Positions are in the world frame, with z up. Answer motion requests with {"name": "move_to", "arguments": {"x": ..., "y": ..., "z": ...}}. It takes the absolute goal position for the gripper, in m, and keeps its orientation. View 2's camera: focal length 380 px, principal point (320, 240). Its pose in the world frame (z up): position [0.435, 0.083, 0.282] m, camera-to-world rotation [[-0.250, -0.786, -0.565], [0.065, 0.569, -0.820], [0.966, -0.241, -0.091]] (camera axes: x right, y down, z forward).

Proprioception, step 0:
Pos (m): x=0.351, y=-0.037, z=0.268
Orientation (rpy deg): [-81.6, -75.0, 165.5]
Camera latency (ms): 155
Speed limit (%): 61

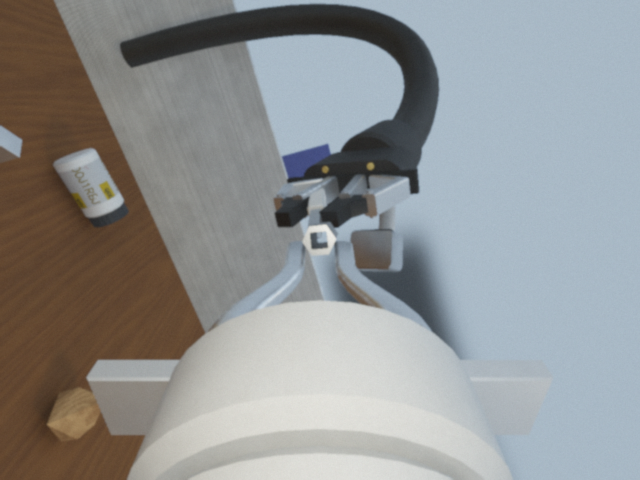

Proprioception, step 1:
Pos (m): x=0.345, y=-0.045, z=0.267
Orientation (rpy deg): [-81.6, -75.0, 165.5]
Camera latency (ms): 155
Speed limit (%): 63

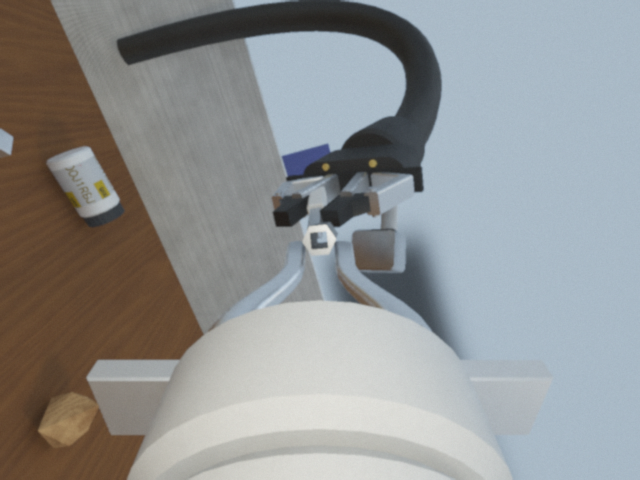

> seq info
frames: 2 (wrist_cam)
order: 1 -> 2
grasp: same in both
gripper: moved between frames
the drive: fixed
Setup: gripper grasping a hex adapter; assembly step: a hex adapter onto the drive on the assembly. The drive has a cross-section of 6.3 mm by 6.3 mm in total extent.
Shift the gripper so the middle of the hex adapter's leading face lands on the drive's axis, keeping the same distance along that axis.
{"name": "move_to", "arguments": {"x": 0.345, "y": -0.045, "z": 0.262}}

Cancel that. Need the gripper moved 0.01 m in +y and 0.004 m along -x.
{"name": "move_to", "arguments": {"x": 0.341, "y": -0.035, "z": 0.267}}
